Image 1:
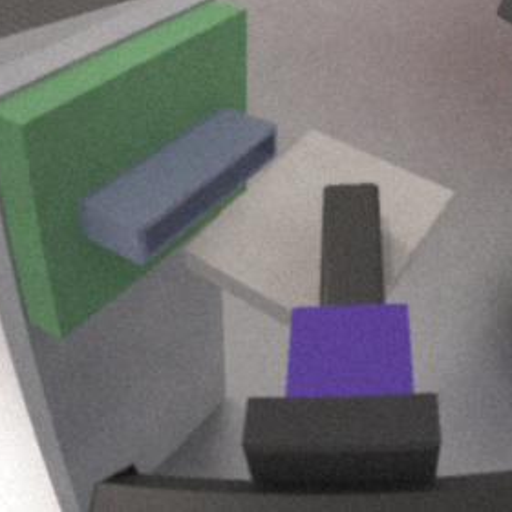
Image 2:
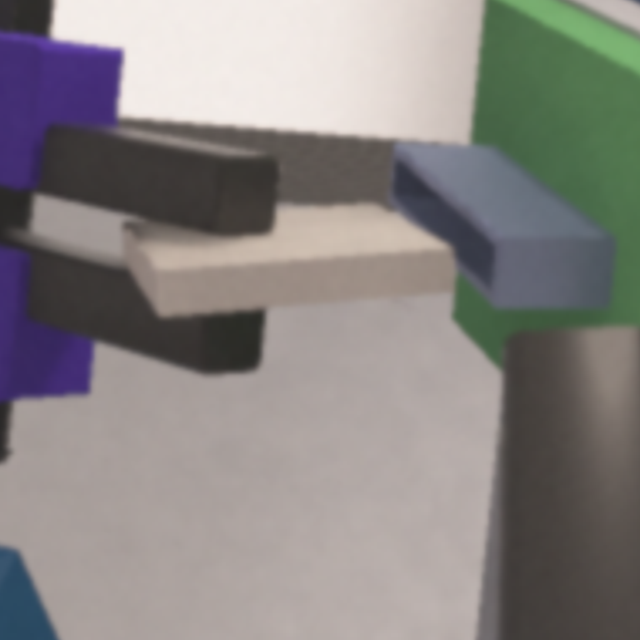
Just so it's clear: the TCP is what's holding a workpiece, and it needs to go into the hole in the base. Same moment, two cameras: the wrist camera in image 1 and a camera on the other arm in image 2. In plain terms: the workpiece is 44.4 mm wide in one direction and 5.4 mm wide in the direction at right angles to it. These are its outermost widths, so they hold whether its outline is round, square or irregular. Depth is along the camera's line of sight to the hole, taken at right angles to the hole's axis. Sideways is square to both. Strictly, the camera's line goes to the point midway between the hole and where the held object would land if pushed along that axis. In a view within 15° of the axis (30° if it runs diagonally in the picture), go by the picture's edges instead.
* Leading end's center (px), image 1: (252, 193)
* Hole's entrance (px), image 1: (216, 189)
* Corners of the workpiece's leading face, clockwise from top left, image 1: (183, 248), (311, 128), (310, 146), (184, 266)
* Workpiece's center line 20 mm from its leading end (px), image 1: (334, 234)
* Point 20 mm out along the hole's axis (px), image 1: (301, 220)
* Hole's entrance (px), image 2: (439, 218)
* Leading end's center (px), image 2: (411, 244)
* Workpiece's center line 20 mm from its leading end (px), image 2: (261, 255)
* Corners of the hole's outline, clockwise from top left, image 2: (395, 155), (496, 245), (491, 291), (391, 195)
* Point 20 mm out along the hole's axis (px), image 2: (295, 215)
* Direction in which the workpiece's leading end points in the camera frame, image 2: [0.98, -0.03, 0.21]
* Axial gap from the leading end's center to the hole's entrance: 5 mm
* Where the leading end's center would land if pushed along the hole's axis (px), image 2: (450, 245)
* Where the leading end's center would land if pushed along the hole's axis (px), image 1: (231, 185)
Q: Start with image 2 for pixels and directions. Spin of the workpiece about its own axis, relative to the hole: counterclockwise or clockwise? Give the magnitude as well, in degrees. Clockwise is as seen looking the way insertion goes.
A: 9 degrees counterclockwise
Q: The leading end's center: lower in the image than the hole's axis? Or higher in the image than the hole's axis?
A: Lower
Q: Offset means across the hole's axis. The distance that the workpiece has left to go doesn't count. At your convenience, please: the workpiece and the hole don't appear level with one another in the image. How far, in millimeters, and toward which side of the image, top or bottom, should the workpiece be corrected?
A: Toward the top, 3 mm
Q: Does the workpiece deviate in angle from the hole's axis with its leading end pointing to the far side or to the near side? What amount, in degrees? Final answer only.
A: 4 degrees to the near side
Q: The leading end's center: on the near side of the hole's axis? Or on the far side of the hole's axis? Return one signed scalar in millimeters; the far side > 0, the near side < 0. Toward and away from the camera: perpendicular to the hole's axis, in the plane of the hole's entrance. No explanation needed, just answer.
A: -5
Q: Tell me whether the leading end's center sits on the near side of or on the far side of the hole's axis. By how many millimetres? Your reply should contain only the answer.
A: 5 mm to the near side
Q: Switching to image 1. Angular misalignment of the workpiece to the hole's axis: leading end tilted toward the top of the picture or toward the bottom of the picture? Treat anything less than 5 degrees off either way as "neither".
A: Up
